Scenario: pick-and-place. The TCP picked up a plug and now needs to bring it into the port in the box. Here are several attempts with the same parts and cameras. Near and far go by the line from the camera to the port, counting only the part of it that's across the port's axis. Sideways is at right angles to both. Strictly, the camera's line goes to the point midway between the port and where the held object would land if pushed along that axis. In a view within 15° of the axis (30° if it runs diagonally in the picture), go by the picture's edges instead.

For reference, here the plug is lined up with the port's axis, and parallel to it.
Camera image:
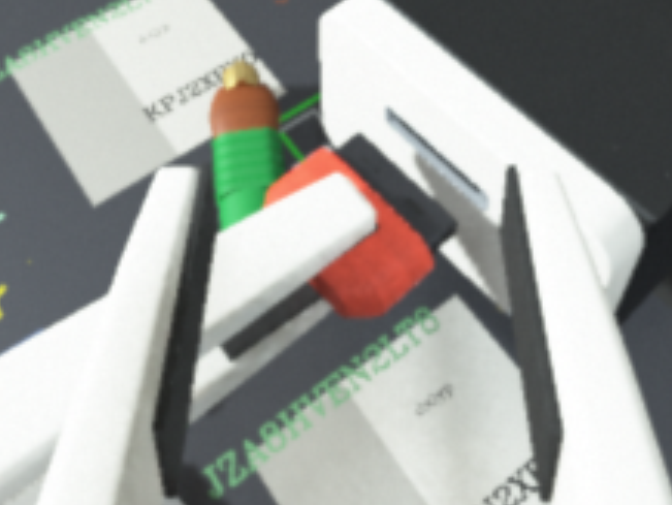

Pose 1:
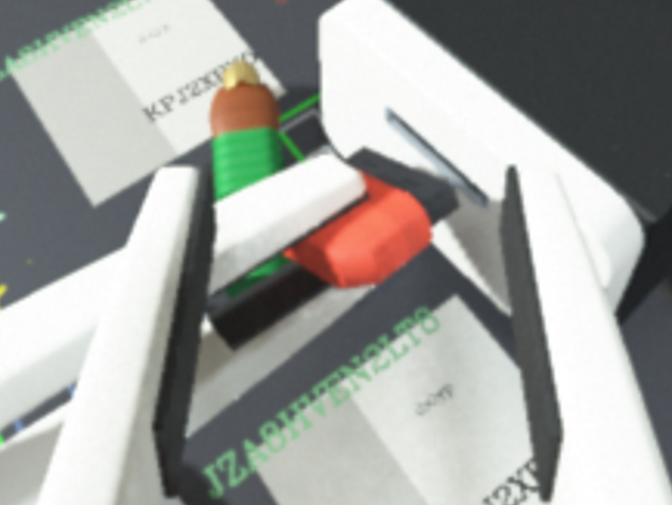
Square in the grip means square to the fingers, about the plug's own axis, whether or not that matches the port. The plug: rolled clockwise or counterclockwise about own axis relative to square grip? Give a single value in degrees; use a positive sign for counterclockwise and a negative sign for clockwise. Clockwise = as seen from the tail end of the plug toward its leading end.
0
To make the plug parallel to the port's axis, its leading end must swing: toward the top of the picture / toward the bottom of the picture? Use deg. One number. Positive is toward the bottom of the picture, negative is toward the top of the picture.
-3
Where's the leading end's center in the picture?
(408,174)
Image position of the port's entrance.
(434,156)
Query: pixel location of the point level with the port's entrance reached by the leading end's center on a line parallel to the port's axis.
(436,151)

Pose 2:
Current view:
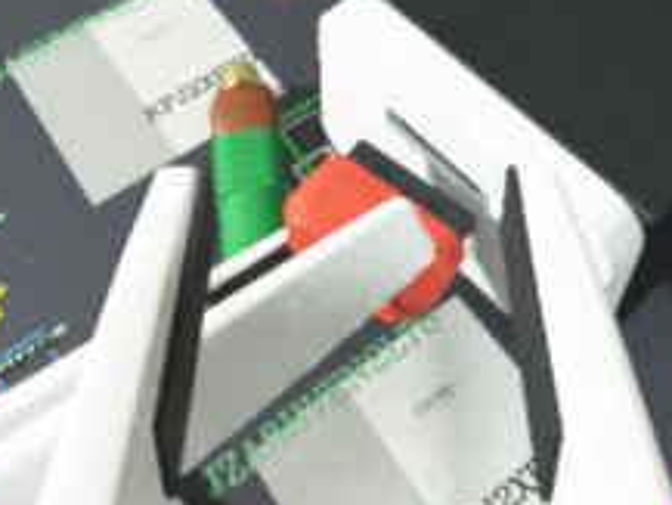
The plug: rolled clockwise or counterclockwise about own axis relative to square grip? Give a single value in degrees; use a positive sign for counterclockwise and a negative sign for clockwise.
31
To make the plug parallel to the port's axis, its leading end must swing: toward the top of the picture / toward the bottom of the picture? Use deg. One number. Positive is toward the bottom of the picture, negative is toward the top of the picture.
8
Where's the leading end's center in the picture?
(415,183)
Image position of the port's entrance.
(434,156)
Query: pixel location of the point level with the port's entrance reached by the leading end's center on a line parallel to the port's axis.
(440,162)

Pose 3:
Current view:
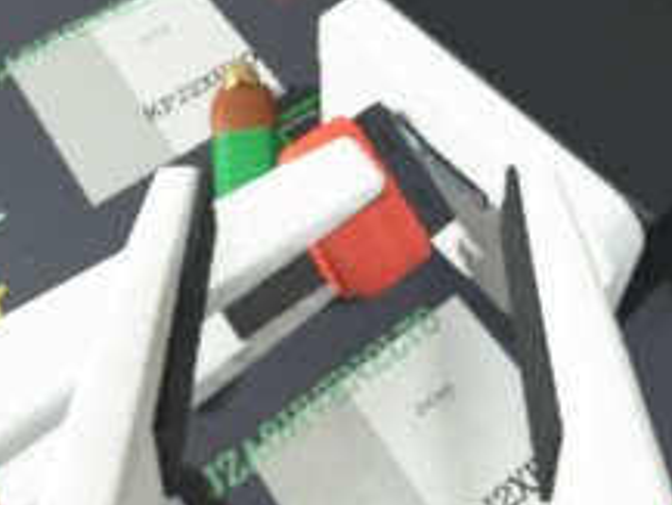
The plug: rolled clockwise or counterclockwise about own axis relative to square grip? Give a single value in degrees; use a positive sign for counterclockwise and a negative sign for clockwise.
-30
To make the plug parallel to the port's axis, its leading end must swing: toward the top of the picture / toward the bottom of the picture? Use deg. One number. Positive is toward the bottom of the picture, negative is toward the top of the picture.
-3
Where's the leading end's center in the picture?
(413,160)
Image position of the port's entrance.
(434,156)
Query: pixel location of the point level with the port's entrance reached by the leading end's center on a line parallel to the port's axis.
(427,148)

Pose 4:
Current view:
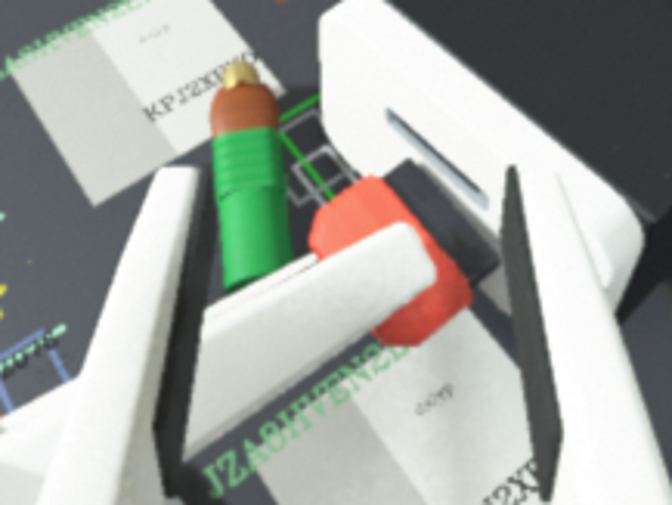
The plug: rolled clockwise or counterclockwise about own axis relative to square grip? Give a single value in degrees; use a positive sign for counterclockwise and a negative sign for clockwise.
27
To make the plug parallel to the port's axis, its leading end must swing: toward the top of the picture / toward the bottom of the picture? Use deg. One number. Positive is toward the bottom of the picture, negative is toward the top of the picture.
-3
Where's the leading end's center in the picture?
(452,209)
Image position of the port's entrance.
(434,156)
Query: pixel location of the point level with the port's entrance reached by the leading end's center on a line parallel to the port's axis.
(462,201)

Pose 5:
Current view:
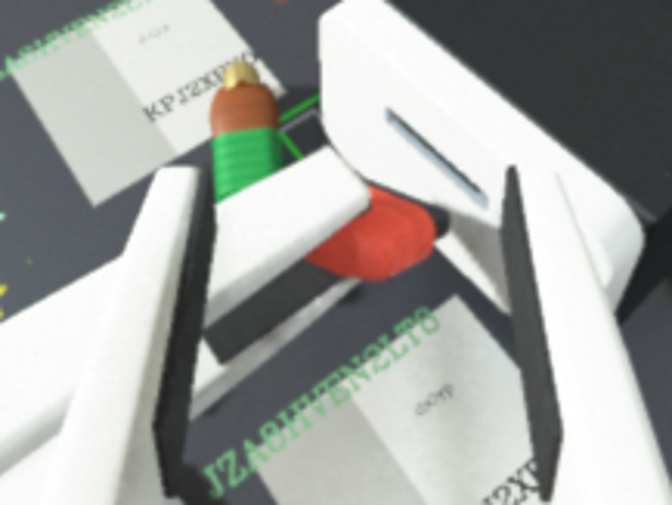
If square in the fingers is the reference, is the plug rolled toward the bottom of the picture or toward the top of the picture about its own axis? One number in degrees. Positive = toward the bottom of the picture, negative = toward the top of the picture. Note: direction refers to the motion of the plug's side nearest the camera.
-21
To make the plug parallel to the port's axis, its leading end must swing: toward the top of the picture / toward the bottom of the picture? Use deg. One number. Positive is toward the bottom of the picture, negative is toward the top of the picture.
-11
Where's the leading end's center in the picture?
(389,201)
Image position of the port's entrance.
(434,156)
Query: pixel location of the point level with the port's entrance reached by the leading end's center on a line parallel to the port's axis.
(434,163)

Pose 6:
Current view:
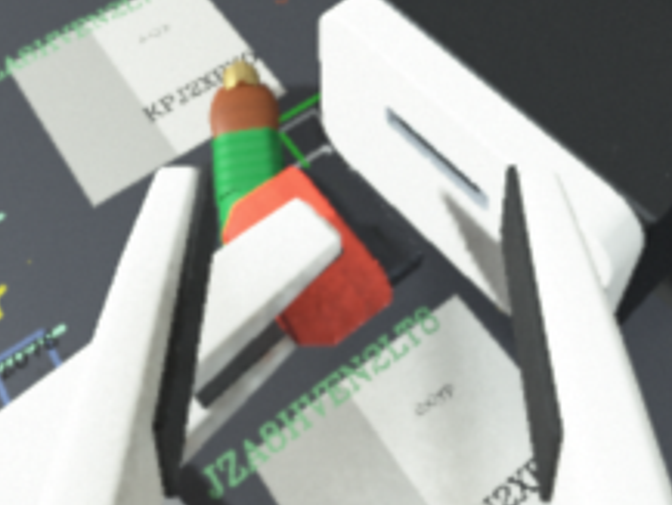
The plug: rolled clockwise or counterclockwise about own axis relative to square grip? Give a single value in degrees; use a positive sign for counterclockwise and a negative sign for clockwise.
0
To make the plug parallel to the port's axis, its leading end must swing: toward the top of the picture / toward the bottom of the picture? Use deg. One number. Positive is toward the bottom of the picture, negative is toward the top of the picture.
-5
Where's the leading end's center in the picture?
(375,206)
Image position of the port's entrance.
(434,156)
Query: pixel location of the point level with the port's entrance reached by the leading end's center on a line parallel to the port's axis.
(438,153)

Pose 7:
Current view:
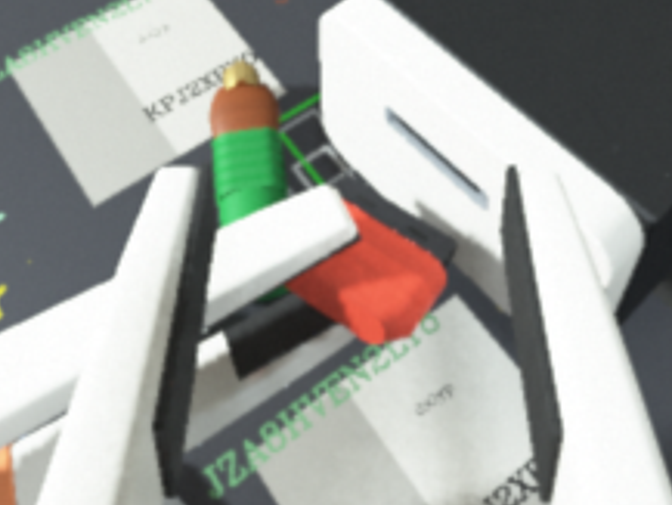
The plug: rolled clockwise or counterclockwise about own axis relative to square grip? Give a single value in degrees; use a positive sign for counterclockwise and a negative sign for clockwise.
-23
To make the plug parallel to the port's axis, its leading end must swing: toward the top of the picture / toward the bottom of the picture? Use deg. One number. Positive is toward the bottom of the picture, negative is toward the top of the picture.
8
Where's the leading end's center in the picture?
(398,214)
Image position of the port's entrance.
(434,156)
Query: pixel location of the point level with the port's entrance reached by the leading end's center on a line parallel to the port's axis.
(425,191)
